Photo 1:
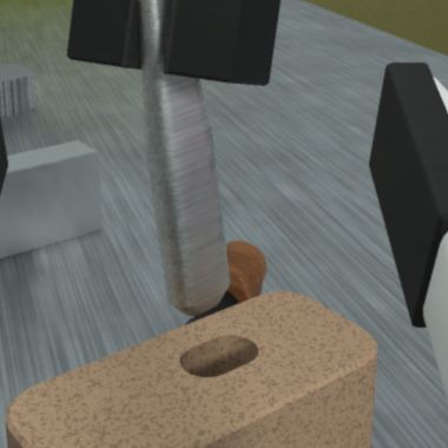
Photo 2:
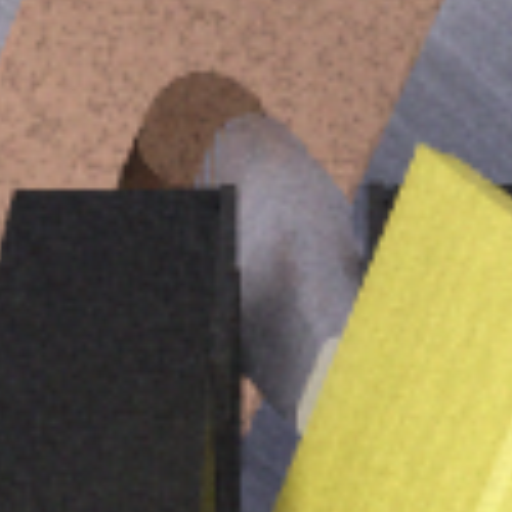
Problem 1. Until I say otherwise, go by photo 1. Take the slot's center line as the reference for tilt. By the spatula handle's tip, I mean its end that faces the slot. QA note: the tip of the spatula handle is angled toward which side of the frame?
Right
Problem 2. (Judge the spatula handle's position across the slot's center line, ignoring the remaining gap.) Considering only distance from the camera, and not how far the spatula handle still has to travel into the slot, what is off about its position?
It is too far from the camera
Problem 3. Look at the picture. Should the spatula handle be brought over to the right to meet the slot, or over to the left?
right
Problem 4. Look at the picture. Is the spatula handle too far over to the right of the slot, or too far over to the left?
left
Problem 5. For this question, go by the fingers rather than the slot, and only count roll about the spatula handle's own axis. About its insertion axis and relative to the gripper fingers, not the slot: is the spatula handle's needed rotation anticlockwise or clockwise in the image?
anticlockwise
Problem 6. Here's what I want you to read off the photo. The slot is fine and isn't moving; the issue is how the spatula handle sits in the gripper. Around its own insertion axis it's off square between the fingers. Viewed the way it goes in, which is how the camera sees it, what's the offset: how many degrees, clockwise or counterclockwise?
22 degrees clockwise
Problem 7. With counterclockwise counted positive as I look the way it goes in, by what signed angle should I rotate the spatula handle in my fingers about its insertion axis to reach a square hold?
22°
